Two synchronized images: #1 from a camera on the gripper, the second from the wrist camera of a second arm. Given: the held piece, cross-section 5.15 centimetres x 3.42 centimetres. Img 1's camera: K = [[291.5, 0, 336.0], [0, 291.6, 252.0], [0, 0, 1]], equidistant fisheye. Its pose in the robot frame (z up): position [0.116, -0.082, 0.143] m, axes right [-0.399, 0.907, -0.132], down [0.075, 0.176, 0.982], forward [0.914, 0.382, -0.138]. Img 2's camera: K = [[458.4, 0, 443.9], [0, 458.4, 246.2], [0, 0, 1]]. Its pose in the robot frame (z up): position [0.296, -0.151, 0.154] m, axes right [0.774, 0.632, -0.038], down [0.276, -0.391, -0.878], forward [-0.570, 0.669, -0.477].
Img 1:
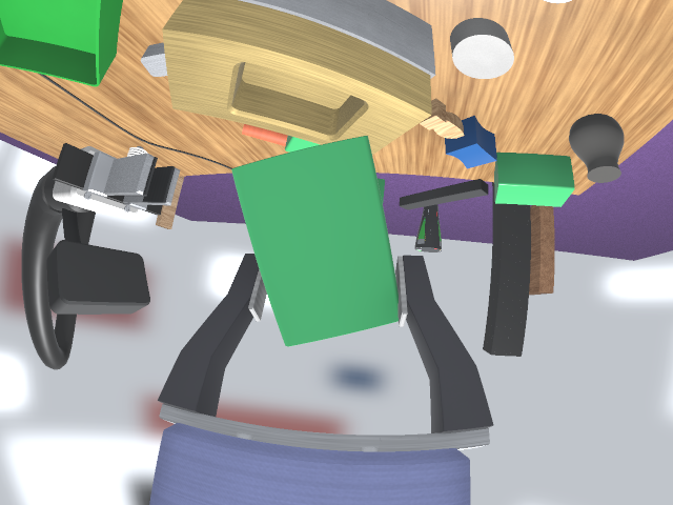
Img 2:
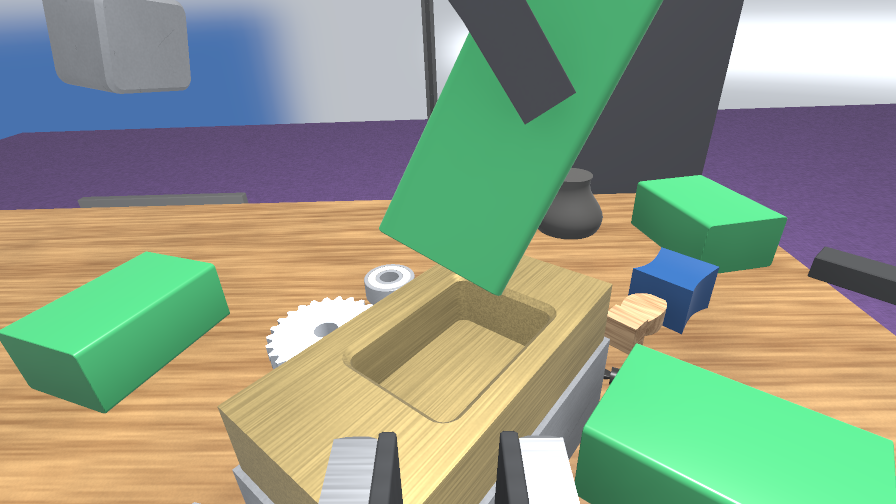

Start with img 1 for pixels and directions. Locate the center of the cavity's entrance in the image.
(292, 105)

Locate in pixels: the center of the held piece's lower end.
(300, 153)

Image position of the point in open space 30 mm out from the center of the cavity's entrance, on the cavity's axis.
(278, 164)

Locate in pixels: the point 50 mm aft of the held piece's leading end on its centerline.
(328, 267)

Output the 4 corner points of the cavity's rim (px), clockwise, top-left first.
(239, 63), (367, 104), (332, 140), (230, 111)

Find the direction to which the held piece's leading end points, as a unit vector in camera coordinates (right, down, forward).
[-0.22, -0.94, -0.27]

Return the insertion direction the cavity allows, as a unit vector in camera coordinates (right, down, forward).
[0.13, -0.98, 0.14]

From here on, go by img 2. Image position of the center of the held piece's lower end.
(458, 248)

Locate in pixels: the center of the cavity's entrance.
(454, 332)

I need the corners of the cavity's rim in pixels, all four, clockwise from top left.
(343, 356), (460, 273), (554, 310), (446, 422)

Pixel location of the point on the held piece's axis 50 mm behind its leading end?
(541, 86)

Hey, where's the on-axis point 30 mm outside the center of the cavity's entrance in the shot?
(451, 244)

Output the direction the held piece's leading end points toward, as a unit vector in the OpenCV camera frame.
[-0.44, 0.87, 0.22]

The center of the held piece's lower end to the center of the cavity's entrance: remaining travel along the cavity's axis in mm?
24 mm

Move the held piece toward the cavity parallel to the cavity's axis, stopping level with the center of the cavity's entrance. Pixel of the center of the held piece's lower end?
(460, 315)

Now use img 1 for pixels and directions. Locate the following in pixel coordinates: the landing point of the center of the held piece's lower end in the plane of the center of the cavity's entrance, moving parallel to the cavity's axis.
(310, 106)

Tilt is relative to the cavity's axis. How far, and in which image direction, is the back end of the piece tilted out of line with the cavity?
24.8° to the right

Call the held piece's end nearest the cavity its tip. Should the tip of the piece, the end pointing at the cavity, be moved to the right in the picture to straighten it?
Yes

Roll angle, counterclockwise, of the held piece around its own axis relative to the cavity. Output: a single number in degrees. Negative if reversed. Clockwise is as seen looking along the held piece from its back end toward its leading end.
20.8

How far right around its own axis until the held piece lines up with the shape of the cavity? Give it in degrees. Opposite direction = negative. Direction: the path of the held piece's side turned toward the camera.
20.8

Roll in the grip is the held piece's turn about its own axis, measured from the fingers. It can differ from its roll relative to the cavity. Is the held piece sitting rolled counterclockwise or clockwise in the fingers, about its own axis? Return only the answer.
clockwise

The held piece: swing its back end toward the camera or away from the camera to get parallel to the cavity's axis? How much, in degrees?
toward, 19.7°

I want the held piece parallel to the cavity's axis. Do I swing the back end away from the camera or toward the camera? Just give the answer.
toward

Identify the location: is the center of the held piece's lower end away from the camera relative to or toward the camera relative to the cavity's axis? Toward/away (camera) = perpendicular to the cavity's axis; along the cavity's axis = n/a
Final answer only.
toward
